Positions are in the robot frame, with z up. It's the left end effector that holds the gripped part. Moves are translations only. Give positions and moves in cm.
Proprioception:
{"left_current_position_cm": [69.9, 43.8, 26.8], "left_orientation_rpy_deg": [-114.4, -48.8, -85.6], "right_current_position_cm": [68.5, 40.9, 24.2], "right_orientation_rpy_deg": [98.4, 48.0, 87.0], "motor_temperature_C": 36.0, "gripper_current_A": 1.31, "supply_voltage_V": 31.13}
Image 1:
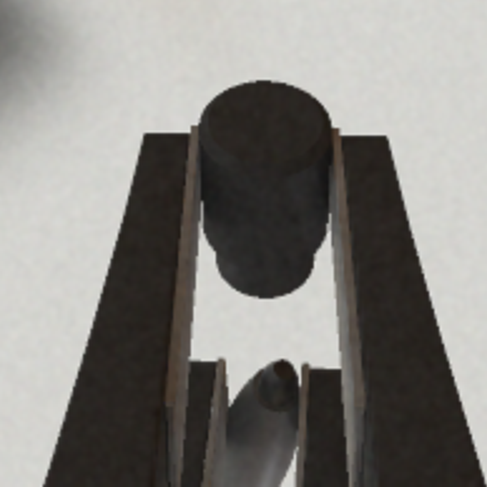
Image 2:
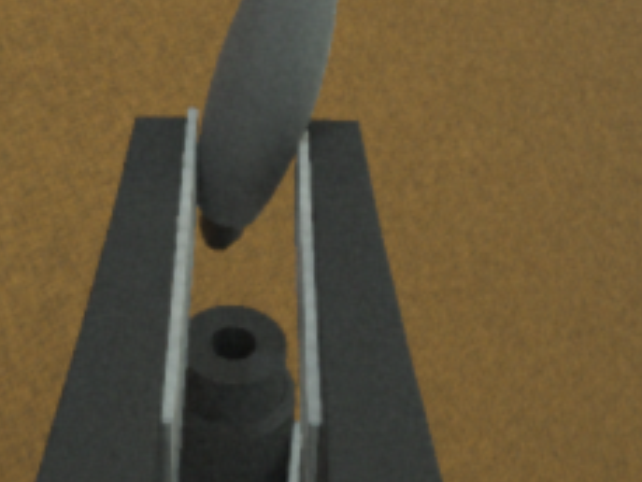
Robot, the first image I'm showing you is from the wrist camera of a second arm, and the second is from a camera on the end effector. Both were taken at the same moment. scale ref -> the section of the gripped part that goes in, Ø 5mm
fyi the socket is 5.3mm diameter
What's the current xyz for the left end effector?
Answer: [69.9, 43.8, 26.8]
